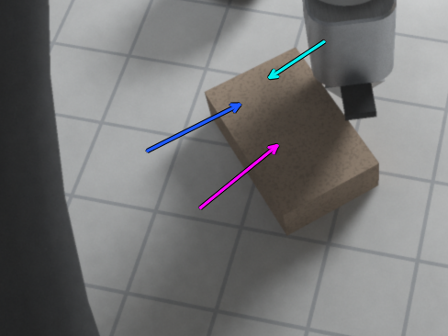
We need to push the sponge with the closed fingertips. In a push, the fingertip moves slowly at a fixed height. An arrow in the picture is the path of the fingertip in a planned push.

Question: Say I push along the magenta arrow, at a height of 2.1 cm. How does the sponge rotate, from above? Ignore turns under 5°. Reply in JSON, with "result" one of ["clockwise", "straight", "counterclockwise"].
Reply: {"result": "straight"}
